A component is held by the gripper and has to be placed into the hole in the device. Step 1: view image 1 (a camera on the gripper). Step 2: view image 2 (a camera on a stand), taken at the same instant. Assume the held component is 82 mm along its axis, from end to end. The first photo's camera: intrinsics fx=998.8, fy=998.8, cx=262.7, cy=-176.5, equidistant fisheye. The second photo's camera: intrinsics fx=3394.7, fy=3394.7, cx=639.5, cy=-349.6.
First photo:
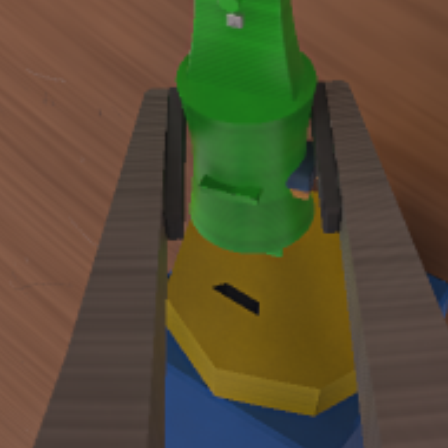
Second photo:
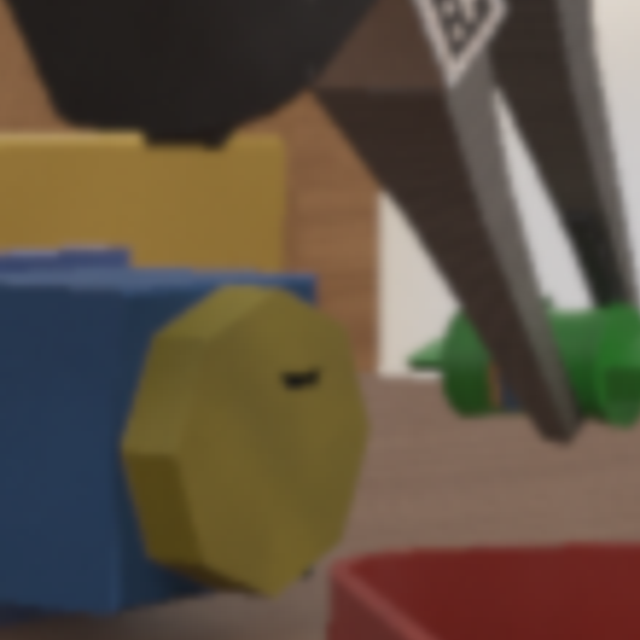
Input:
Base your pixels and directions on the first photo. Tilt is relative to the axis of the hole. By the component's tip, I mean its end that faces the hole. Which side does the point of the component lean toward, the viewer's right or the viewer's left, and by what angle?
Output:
The viewer's right, 4.3°

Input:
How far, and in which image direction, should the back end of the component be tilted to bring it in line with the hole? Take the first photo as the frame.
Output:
4.3° to the right

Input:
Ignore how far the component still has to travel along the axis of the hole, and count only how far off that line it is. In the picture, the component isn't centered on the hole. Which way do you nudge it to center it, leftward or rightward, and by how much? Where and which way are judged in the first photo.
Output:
Leftward, 1.9 mm

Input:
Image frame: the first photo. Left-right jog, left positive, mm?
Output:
1.9 mm

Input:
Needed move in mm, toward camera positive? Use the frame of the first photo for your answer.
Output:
-7.6 mm

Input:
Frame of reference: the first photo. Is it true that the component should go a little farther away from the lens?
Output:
Yes

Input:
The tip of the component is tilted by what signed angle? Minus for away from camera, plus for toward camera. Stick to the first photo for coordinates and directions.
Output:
+3.0°

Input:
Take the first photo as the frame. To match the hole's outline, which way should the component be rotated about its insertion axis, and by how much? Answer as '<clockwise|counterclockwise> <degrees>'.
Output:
clockwise 15.9

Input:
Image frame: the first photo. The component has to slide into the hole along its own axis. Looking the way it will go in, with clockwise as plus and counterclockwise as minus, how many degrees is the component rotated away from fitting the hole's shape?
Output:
-15.9°
